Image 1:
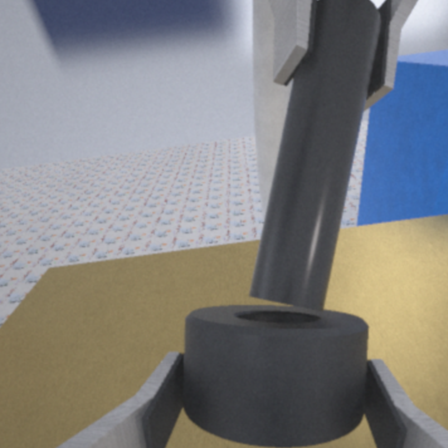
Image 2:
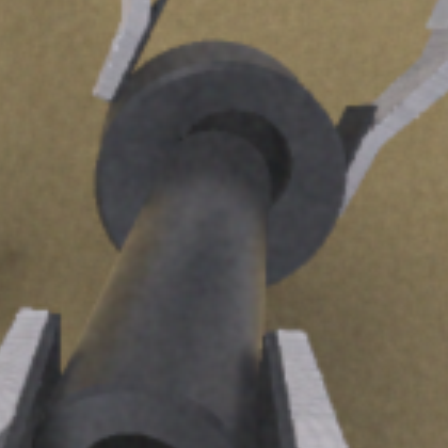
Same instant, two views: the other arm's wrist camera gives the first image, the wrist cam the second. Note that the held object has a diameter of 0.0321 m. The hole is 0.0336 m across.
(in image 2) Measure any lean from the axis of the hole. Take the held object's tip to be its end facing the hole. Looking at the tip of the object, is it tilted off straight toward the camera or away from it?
Away
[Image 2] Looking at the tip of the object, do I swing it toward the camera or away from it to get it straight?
Toward
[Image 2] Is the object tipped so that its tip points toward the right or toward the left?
Its tip points toward the right.
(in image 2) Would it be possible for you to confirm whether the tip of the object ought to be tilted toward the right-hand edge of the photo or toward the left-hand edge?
It ought to be tilted toward the left-hand edge.
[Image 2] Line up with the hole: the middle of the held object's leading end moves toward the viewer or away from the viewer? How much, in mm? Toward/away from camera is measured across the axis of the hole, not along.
toward, 1 mm
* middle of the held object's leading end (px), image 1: [285, 303]
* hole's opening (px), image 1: [277, 315]
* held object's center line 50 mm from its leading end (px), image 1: [308, 189]
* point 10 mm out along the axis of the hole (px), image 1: [278, 291]
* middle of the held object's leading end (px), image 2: [214, 183]
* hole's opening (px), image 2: [232, 167]
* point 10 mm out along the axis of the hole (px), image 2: [236, 179]
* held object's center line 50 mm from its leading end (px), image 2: [195, 257]
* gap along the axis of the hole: 5 mm
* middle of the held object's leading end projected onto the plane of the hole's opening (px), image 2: [213, 177]
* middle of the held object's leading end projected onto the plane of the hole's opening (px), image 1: [285, 314]
